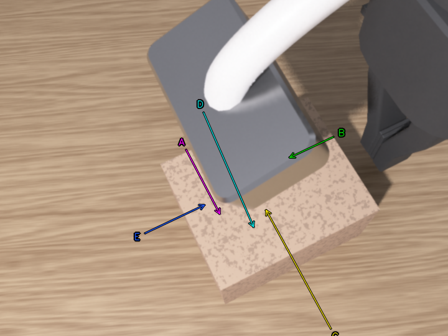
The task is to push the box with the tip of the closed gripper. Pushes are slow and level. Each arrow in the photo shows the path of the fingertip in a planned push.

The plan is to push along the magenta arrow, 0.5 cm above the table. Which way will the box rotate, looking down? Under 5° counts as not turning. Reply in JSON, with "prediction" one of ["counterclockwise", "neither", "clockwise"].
{"prediction": "counterclockwise"}
